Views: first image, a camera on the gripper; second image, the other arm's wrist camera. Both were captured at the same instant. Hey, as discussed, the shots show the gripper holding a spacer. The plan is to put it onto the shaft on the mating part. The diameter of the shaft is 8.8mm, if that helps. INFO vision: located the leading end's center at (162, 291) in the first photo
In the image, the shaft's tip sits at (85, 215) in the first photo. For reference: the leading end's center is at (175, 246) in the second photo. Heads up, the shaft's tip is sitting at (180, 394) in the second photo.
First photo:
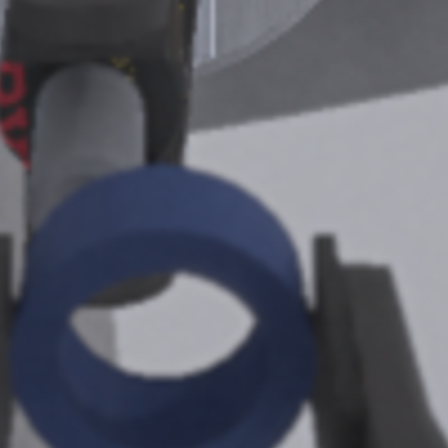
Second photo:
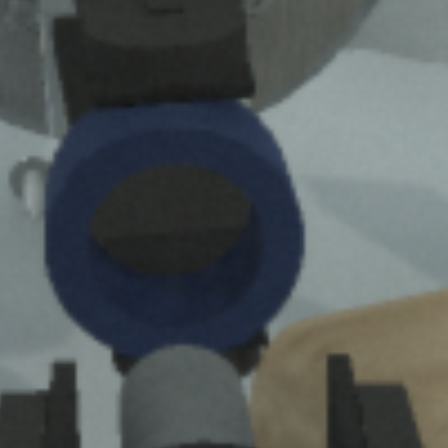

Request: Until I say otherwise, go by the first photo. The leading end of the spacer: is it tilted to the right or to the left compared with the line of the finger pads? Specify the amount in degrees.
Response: 0.0°
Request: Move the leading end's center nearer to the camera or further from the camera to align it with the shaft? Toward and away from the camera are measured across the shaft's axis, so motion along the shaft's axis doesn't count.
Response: further
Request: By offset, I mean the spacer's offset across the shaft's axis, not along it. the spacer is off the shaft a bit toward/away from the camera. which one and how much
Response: toward, 0.7 mm
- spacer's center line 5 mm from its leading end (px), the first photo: (162, 329)
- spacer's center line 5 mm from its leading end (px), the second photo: (171, 220)
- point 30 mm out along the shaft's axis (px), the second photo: (158, 219)
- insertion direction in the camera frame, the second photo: [0.05, 0.35, -0.93]
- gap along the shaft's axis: 12.4 mm
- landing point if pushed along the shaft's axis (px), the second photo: (185, 323)
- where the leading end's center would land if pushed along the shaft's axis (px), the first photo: (159, 207)
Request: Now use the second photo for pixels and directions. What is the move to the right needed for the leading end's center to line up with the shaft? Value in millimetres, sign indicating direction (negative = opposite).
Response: -1.0
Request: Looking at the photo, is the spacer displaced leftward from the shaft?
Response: No
